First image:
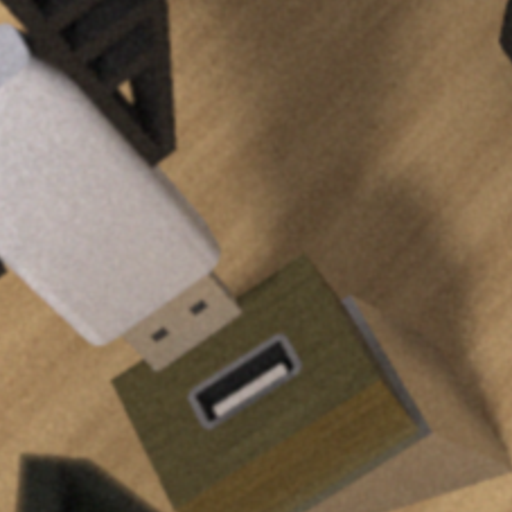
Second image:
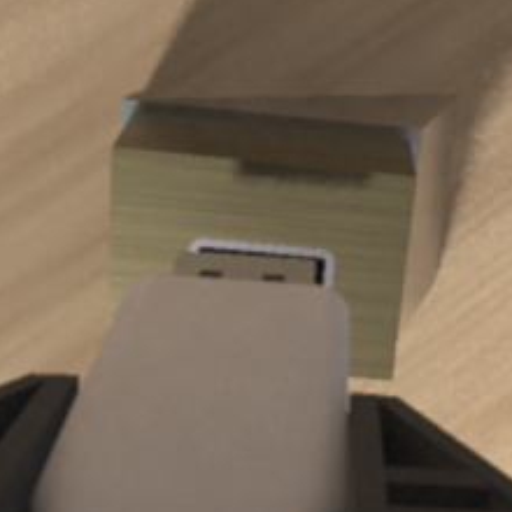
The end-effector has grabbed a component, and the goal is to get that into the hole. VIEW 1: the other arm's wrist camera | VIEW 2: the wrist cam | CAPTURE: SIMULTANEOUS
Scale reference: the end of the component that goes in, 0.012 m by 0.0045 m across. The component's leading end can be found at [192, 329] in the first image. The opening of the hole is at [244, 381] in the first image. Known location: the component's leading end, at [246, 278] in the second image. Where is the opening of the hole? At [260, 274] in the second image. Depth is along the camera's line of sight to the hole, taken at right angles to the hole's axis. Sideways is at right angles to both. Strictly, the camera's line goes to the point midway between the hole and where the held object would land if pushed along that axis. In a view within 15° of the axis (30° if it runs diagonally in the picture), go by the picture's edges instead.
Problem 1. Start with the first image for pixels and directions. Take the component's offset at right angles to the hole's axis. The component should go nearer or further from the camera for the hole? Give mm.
Nearer, 3.3 mm.

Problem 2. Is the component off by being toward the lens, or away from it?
Away from the lens, 3.3 mm.
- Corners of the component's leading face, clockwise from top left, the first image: [142, 345], [227, 286], [243, 313], [157, 373]
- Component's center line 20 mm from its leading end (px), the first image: [114, 246]
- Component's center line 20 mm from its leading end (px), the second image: [227, 368]
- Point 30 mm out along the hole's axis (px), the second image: [240, 408]
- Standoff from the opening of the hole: 10.0 mm
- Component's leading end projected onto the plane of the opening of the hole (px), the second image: [252, 242]
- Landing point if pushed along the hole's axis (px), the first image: [227, 367]

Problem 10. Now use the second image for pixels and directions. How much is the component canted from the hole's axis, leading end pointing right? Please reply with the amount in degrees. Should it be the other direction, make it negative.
0.7

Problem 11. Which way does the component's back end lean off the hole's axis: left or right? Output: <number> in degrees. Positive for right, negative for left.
-0.7
